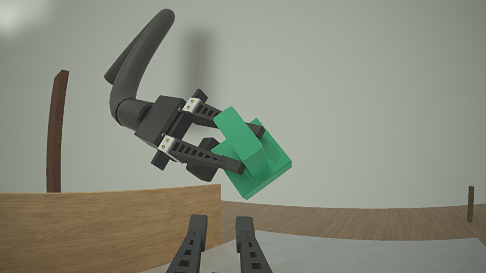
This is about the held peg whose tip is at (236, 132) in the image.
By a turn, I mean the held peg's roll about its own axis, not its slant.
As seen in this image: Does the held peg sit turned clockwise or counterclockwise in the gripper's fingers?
clockwise
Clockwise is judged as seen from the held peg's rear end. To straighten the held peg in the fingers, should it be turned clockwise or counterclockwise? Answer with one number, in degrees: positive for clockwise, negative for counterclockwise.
28
